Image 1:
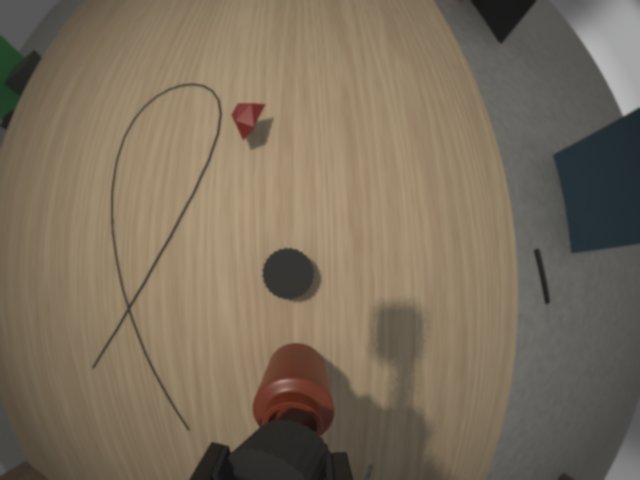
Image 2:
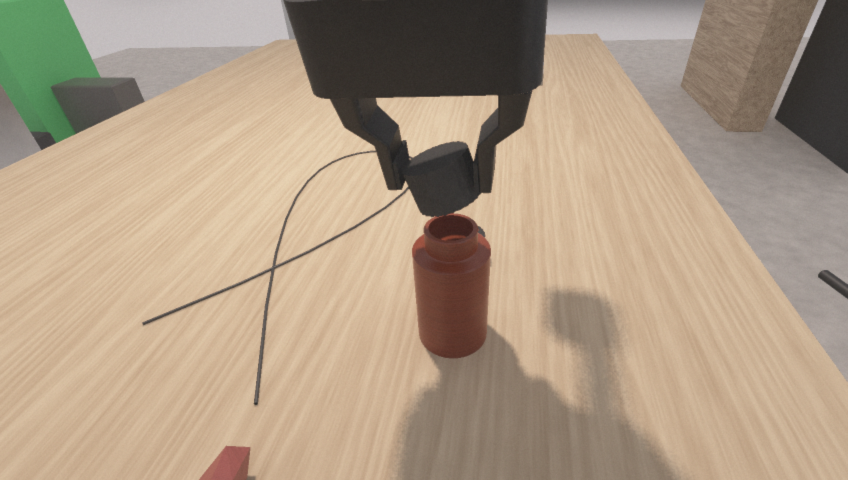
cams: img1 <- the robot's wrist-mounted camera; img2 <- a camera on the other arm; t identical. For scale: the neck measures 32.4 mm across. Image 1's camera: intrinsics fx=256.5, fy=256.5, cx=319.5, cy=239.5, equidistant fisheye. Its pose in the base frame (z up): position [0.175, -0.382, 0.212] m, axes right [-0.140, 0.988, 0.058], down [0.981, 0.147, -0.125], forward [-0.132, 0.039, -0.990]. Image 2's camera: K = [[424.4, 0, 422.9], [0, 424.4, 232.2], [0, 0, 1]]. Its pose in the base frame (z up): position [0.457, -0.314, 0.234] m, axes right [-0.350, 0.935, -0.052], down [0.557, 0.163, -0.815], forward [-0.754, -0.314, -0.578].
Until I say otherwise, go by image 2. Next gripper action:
Swing the held cap's tail end 19° right and 5° towards the camera, pivoting on its leading end. Move the held cap 1.0 mm away from the camera. Then push it straight on.
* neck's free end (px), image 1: (292, 427)
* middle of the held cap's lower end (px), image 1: (291, 451)
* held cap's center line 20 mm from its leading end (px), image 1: (272, 476)
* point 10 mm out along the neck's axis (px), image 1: (291, 437)
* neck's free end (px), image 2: (450, 227)
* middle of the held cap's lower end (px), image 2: (450, 198)
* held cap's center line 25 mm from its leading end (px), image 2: (434, 158)
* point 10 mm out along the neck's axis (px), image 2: (450, 213)
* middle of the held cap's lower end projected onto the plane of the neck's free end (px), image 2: (451, 228)
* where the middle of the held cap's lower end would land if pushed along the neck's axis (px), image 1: (293, 428)
